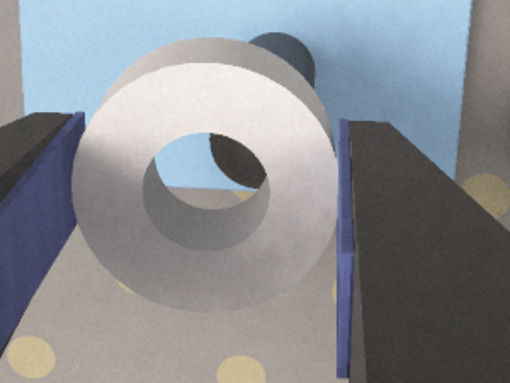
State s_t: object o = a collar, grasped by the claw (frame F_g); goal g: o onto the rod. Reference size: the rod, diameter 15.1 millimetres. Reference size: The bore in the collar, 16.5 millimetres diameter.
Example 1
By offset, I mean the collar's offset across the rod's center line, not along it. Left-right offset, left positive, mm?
6.0 mm
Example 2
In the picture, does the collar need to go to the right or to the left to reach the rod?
It needs to go to the right.
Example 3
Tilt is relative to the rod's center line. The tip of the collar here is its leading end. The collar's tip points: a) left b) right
a
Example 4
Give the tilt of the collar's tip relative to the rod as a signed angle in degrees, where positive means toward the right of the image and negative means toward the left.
-3°
